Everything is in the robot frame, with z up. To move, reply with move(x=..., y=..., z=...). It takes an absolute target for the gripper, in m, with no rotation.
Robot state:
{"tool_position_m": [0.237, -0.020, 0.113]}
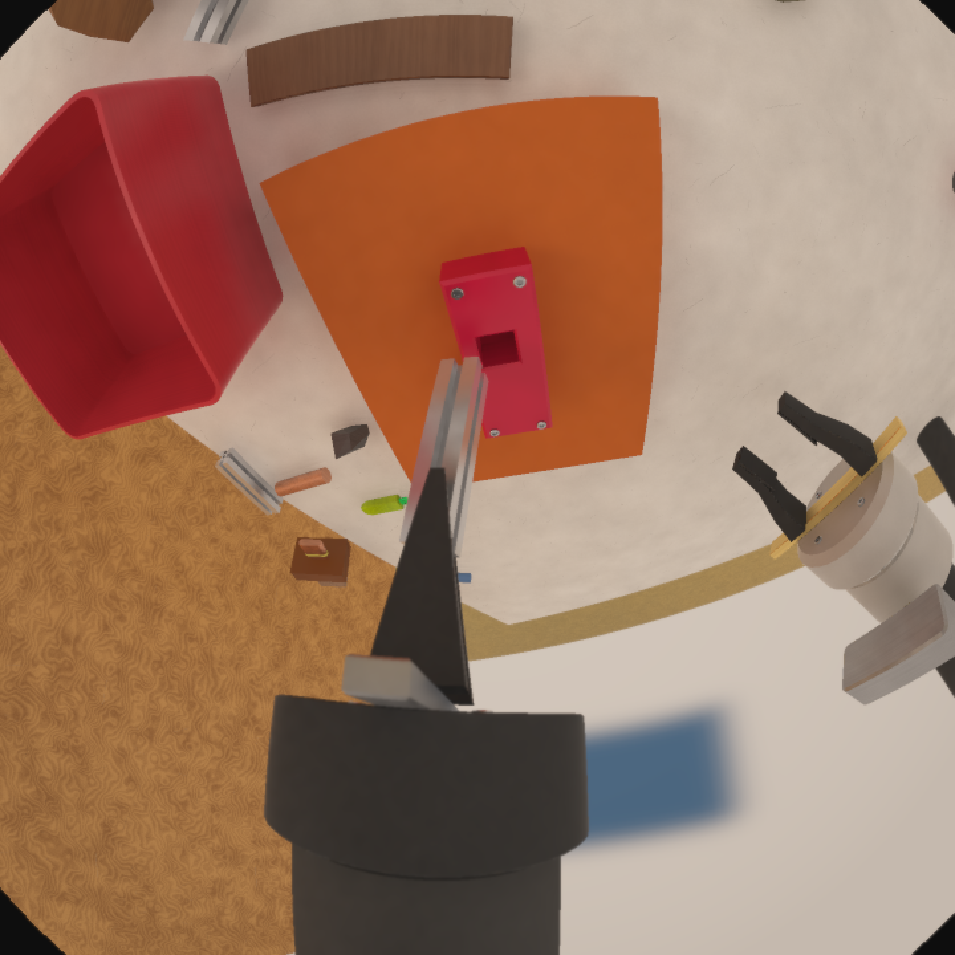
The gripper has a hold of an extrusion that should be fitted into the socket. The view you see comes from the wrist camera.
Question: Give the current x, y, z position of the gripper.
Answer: [0.237, -0.020, 0.113]
